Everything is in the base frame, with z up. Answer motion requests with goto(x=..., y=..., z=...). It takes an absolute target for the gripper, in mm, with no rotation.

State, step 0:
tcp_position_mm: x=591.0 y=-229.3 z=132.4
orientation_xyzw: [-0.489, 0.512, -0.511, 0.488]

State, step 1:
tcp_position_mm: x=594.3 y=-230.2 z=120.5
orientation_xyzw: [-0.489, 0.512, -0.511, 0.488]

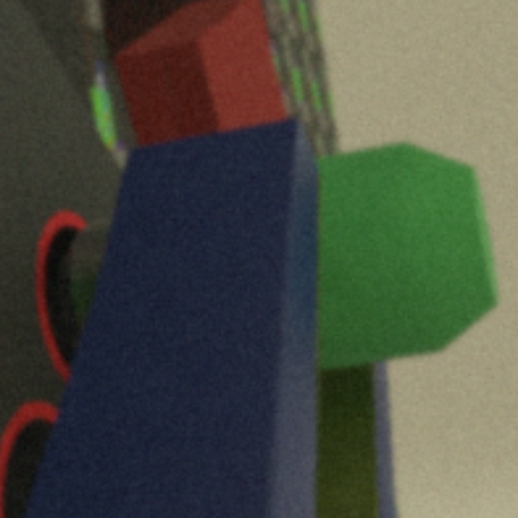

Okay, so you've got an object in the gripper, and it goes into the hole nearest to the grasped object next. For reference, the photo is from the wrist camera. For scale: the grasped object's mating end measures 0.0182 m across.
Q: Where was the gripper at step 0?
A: x=591.0 y=-229.3 z=132.4

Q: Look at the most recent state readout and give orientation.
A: [-0.489, 0.512, -0.511, 0.488]

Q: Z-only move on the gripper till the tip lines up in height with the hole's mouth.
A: goto(x=594.3, y=-230.2, z=120.0)
